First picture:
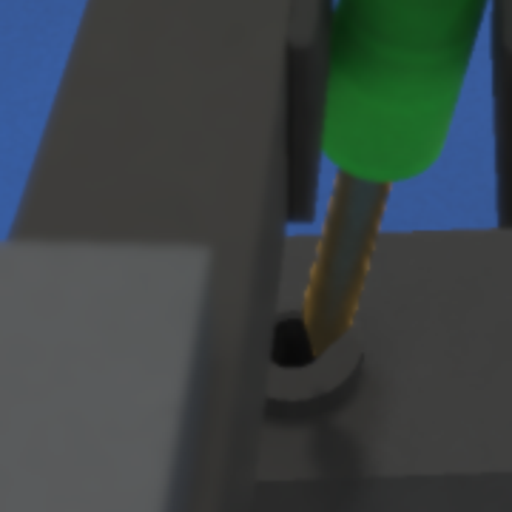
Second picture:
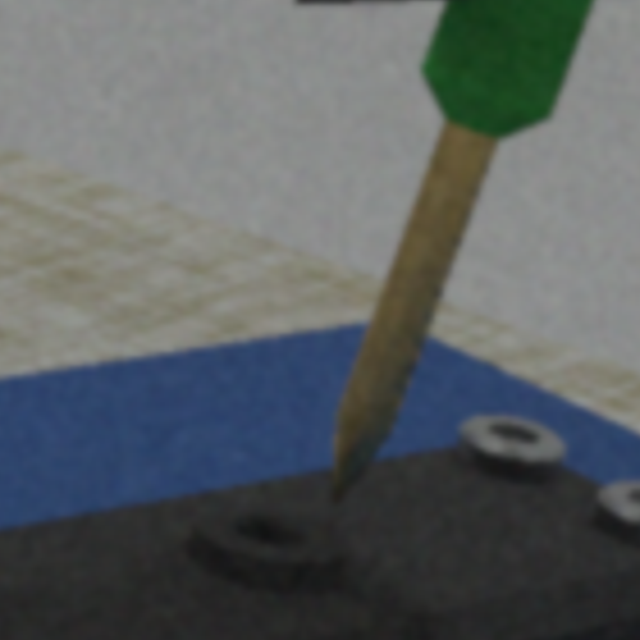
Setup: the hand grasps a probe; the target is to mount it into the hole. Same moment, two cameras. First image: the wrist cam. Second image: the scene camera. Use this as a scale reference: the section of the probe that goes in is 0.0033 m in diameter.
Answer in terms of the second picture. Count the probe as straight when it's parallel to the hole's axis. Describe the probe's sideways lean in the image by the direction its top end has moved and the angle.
Right, 9°
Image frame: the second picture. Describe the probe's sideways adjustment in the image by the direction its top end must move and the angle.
Left, 9°
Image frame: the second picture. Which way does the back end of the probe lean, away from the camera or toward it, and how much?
Away from the camera, 4 degrees.
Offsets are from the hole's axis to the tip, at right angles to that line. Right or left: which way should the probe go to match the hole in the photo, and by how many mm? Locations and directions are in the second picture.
Left, 3.2 mm
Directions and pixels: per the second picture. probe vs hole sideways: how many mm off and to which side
3.2 mm, right
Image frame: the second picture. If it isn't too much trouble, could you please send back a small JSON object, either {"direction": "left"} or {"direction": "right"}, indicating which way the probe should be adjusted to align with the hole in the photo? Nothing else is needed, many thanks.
{"direction": "left"}
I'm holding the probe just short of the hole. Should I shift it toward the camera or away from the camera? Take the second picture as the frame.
I should shift it away from the camera.
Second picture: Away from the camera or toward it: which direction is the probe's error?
Toward the camera.
